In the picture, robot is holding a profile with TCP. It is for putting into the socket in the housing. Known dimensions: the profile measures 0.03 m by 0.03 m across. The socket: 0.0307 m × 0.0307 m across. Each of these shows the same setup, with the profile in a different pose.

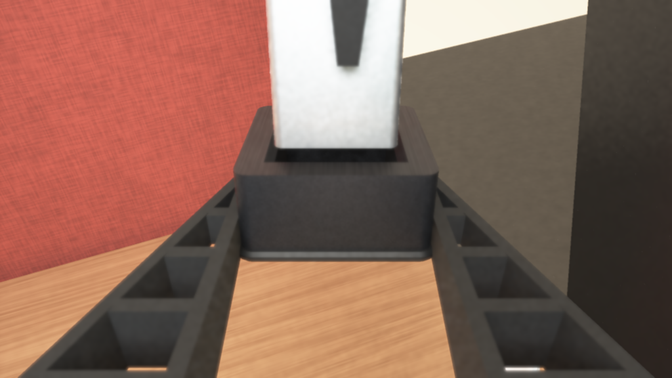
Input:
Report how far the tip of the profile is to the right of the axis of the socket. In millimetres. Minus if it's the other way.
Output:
0.0
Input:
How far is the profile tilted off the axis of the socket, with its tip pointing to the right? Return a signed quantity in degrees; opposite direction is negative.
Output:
0
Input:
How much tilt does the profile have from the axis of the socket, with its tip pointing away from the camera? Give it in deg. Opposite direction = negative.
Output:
0
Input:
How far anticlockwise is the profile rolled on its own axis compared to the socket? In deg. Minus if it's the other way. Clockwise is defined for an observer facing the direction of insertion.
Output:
0
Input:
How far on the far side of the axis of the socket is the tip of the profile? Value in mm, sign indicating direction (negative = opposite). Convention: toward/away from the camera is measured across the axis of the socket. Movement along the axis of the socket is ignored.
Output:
0.0
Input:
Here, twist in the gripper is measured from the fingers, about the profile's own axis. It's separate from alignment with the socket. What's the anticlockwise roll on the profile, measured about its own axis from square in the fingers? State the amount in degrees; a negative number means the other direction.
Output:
0
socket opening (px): (336, 134)
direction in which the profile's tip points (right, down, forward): [0.00, 0.88, 0.48]

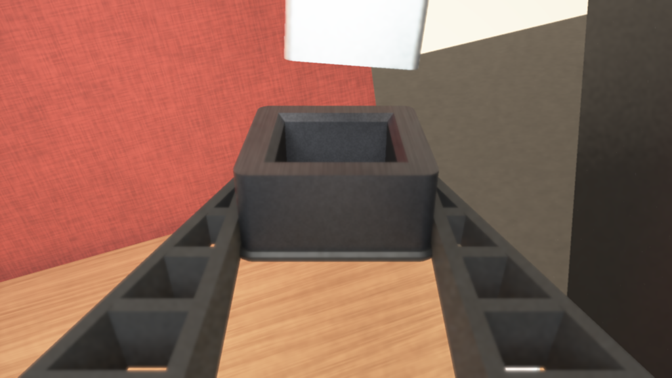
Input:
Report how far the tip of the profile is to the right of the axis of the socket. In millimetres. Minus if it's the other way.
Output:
3.5
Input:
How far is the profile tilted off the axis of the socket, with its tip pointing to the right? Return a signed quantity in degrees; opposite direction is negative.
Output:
-4
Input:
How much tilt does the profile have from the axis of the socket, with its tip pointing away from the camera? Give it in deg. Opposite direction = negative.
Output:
0
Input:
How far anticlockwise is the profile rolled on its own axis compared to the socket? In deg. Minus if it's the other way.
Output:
0
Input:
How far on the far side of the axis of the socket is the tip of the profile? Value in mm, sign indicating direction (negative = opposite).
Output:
-1.5
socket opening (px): (336, 134)
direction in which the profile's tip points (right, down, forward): [-0.08, 0.87, 0.48]
